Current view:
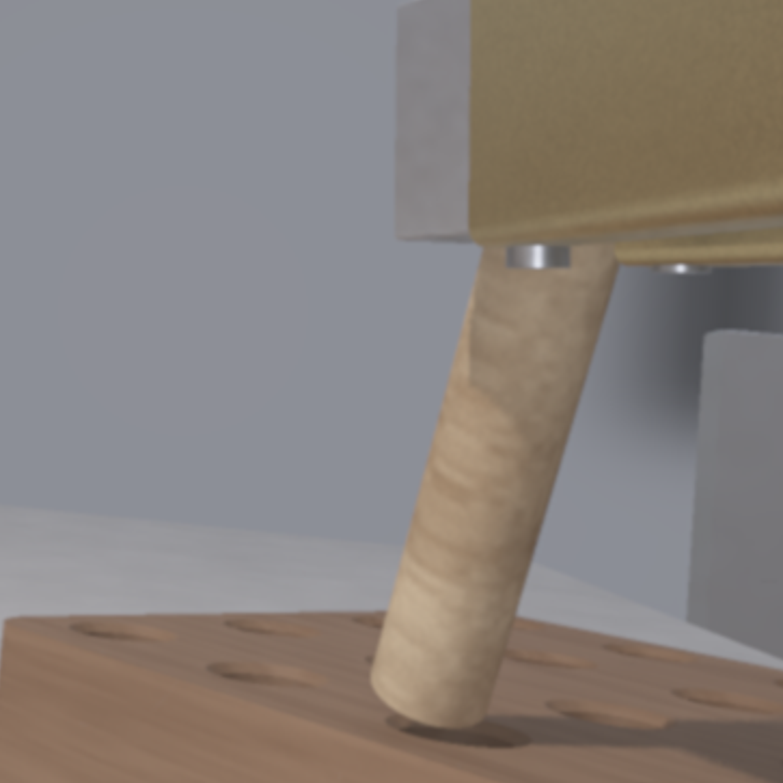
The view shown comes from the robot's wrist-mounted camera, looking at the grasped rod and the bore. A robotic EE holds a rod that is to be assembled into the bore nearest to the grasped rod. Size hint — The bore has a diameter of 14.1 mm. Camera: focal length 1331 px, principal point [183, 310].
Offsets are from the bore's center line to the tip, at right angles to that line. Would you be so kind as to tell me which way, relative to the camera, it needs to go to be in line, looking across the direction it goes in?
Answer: Away from the camera

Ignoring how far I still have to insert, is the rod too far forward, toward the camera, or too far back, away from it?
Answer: It's too far forward.

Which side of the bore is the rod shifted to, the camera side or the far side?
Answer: The camera side, 3.4 mm.

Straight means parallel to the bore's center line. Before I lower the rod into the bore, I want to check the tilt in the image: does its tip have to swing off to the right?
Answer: Yes

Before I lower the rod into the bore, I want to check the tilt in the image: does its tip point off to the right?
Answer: No

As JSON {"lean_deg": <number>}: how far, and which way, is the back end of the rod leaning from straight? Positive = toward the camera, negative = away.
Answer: {"lean_deg": 22}

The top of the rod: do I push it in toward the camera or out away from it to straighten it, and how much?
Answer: Out away from the camera, 22 degrees

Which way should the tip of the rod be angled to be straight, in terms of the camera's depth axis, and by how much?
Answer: Toward the camera, 22°

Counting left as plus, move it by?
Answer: -3.6 mm
